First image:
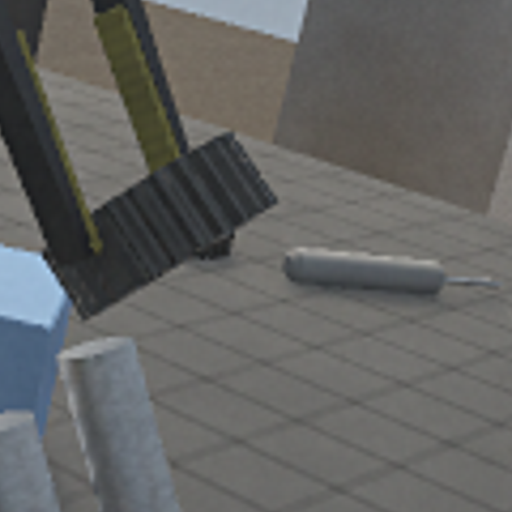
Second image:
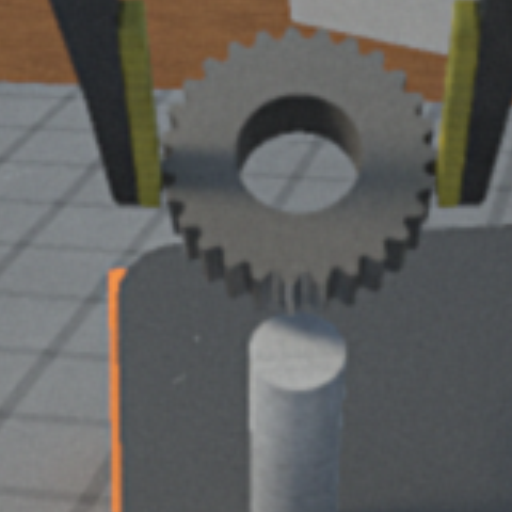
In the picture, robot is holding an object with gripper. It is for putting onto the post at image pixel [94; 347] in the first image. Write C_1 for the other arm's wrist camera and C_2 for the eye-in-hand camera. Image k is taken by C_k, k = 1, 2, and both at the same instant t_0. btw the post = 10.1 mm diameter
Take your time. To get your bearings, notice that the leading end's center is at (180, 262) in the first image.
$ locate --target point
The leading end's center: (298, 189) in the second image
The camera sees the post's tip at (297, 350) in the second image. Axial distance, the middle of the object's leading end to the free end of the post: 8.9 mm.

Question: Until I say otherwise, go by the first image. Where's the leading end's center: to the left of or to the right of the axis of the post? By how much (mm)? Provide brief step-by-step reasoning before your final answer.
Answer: Leading end at (180, 262), post at (94, 347)
Gap along the axis ≈ 8.9 mm
Pushed straight on, it lands at (198, 331)
Its miss has a component of 104.9 px to the right
Scale that way ≈ 8.02 px/mm
Offset = 104.9 / 8.02 = 13.1 mm
Answer: Right, 13.1 mm
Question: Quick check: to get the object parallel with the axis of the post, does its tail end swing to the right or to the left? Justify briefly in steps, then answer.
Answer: Leading end at (180, 262)
10 mm back along its center line: (136, 195)
If it were straight, that would be at (159, 185)
The difference has a component of 24.8 px to the left
At about 8.24 px/mm, that's 24.8 / 8.24 = 3.0 mm
Its tail end leans asin(3.0 / 10) = 17° that way, so its leading end points to the right
Answer: Right
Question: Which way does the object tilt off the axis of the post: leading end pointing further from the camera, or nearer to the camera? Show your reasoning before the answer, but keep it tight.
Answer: If it were straight, the object would be seen about 82° from end-on
It's seen about 91° from end-on
Its tail end leans 91 - 82 = 9° further from the camera, so its leading end points nearer to the camera
Answer: Nearer
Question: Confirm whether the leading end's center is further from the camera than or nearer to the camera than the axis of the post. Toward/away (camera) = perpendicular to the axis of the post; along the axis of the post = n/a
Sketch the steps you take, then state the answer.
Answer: The first image: leading end at (180, 262), post at (94, 347)
The second image: leading end at (298, 189), post at (297, 350)
Let g be the gap along the axis, d the offset away from the first image's camera, and s the offset to the right in the first image
s ≈ 13.1 mm
In the first image it looks 7.6 mm out along the axis: 0.98 g + 0.17 d - 0.01 s = 7.6
In the second image it looks -0.2 mm across the axis (right is positive): -0.89 d - 0.46 s = -0.2
Solving: g = 9.0 mm, d = -6.5 mm
Answer: Nearer
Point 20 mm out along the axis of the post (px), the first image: (54, 200)
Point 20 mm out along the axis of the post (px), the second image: (299, 228)
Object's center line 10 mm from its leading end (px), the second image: (298, 154)
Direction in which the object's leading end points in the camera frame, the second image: [0.00, 0.34, 0.94]
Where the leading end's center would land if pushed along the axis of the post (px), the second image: (297, 242)
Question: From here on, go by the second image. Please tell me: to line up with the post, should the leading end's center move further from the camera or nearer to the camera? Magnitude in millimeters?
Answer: Nearer, 14.6 mm
